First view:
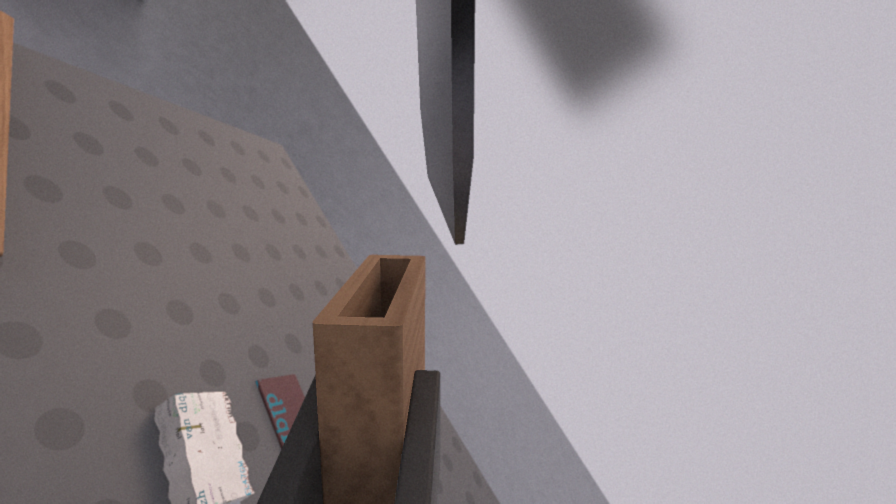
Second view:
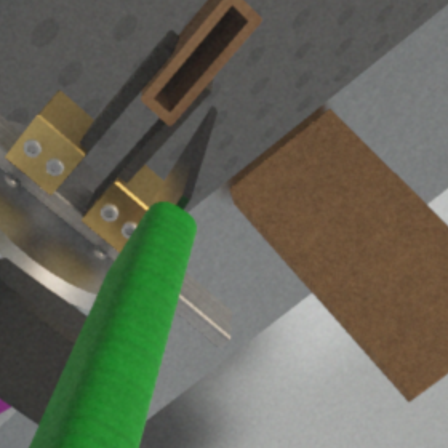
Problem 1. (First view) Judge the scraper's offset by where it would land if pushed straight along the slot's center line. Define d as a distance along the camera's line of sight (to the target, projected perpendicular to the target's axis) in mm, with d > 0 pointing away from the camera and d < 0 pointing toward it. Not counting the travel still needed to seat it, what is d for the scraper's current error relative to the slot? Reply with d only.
-15
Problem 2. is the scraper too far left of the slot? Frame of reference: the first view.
no
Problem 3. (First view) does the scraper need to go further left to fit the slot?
yes
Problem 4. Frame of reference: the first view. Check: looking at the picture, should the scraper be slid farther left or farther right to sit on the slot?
Farther left
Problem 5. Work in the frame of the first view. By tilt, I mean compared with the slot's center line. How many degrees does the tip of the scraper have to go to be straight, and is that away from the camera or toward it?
13°, toward the camera
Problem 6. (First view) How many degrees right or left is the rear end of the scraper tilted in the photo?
3° left.
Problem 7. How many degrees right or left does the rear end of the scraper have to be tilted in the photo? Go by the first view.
3° right.
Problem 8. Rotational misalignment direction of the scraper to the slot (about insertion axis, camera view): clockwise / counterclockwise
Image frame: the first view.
counterclockwise
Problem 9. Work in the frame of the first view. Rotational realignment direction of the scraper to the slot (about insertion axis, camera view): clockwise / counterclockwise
clockwise
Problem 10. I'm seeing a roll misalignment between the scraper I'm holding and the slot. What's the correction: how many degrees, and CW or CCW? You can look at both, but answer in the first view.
11° CW
